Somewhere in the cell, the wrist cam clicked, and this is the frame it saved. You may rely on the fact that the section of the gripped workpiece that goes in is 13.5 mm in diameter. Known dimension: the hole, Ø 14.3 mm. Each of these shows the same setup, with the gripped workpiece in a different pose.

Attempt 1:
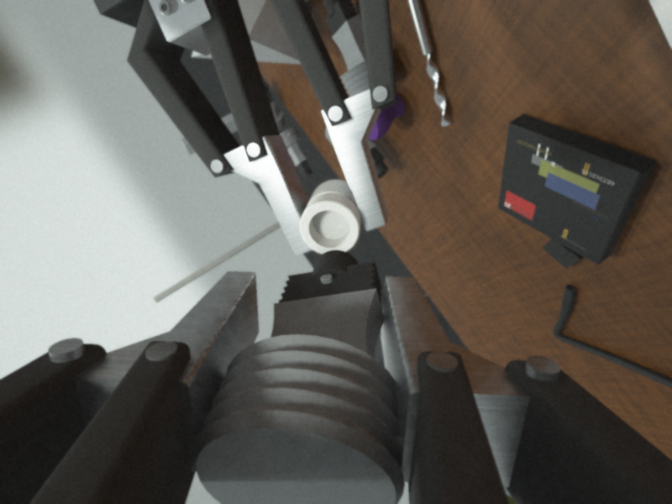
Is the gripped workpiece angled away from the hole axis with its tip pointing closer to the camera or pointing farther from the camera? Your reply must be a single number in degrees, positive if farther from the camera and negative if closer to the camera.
-3
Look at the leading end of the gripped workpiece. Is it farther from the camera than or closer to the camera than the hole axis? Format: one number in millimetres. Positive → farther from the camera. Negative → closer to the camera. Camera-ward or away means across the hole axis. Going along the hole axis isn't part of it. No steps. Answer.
1
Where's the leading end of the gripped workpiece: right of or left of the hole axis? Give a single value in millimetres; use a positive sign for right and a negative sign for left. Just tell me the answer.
6

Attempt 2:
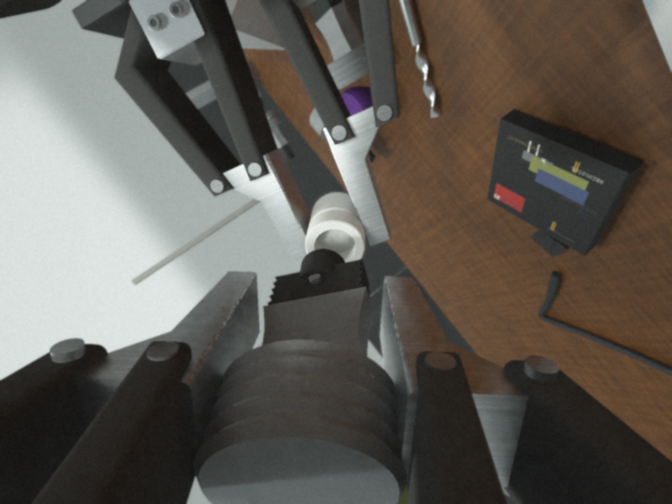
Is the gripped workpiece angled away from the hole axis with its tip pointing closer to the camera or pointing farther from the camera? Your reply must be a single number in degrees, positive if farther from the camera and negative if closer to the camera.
0
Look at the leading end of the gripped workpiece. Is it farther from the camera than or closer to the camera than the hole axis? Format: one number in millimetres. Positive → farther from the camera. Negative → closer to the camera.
-4
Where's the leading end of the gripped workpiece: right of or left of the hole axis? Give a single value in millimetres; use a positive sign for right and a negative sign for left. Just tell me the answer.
-3

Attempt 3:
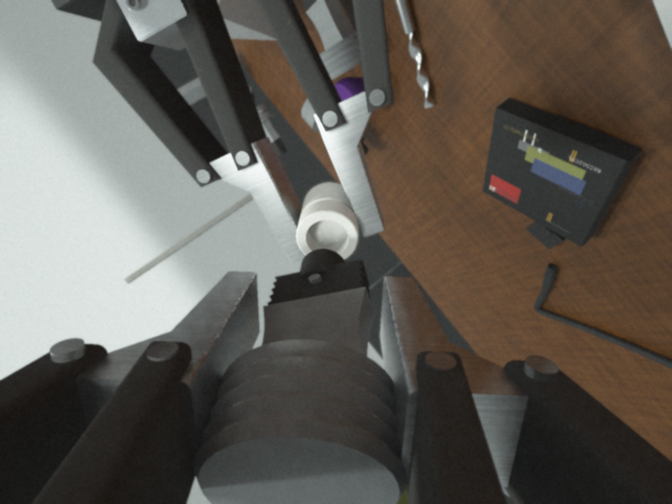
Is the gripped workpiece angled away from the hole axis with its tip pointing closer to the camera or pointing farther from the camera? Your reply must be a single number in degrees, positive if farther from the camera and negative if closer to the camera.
0
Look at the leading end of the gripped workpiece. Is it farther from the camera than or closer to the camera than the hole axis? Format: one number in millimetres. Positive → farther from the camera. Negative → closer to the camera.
0
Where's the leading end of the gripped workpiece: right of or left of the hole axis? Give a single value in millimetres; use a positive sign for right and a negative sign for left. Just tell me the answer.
0

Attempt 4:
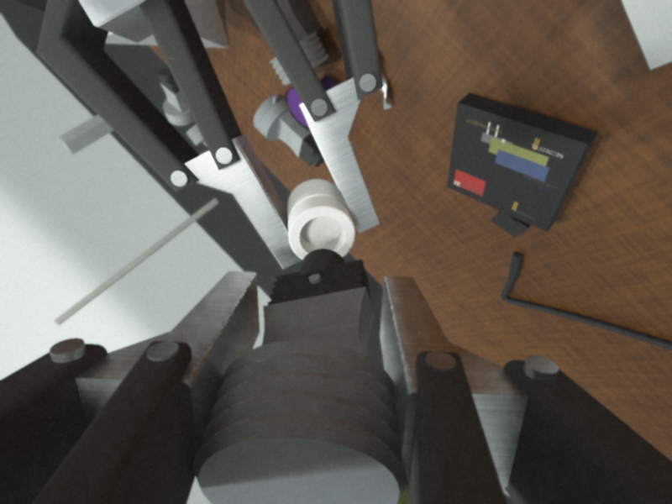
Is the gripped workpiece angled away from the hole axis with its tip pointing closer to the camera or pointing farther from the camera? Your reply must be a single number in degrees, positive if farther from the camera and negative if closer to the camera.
-1
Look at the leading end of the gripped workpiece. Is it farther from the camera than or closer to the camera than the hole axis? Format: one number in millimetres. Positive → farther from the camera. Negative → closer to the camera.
5
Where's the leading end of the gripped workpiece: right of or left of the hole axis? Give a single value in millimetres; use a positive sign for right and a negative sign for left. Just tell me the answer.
-1

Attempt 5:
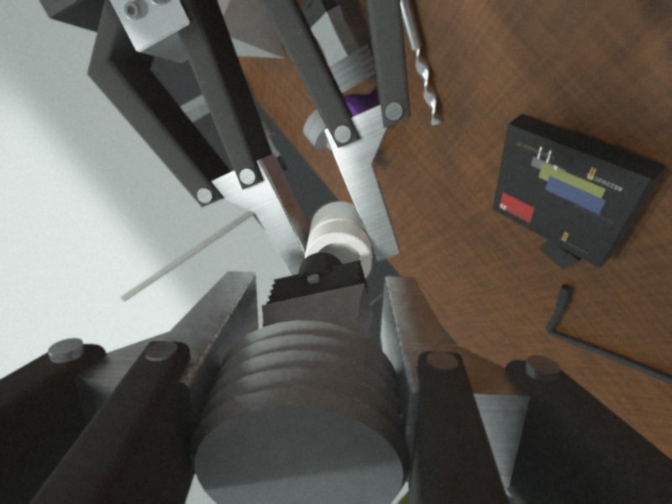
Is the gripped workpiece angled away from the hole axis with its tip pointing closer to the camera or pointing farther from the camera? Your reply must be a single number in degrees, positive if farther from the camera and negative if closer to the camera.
3
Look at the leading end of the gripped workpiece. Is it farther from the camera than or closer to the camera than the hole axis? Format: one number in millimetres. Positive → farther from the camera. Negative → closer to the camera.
1
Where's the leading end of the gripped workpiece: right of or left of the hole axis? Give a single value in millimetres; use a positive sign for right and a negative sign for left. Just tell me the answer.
-5

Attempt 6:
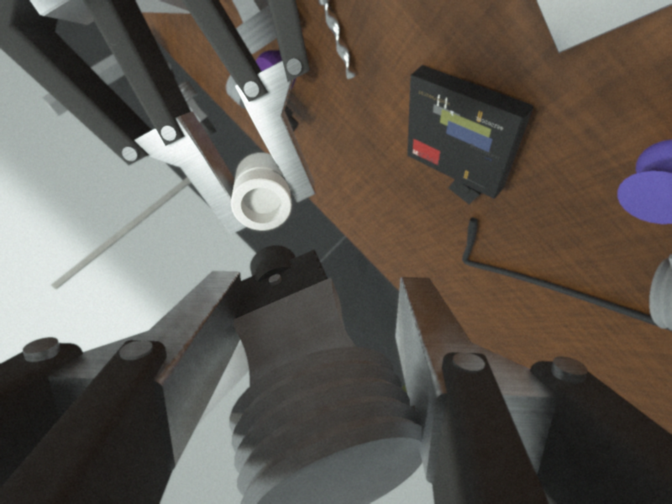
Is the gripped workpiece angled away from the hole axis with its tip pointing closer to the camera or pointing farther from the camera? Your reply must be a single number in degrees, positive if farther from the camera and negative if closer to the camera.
-2
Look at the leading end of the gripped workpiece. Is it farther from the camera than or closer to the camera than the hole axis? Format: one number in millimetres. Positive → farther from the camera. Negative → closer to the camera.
2
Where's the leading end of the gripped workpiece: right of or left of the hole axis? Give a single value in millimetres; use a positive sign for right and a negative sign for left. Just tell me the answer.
4

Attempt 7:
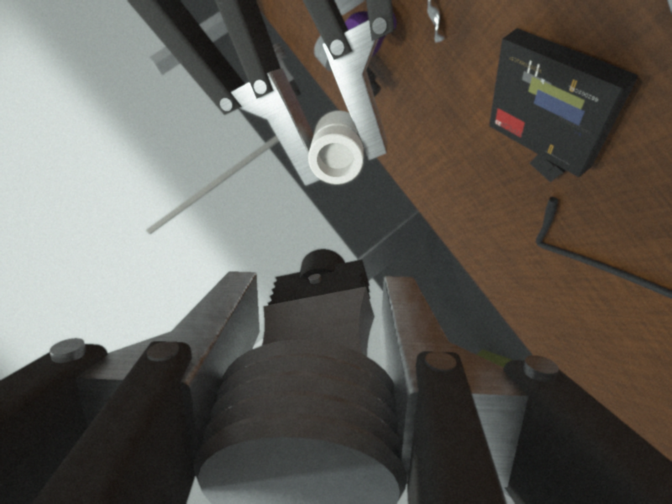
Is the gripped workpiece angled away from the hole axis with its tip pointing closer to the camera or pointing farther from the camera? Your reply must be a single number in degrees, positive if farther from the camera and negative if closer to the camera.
7
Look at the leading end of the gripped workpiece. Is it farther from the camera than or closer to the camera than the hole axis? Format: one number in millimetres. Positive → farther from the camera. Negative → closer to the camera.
9
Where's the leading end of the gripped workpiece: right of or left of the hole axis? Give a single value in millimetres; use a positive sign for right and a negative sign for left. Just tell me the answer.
1

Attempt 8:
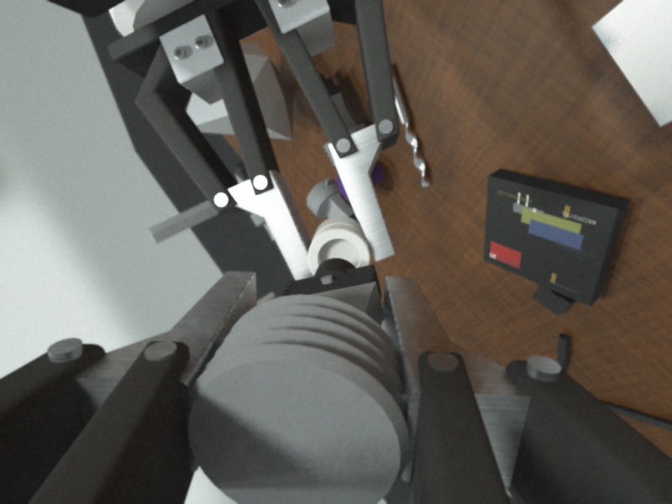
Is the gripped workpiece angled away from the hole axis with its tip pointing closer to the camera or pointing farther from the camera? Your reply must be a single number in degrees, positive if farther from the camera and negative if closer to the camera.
-5
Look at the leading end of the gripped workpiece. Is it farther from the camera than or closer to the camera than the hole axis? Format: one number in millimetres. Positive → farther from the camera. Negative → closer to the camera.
2
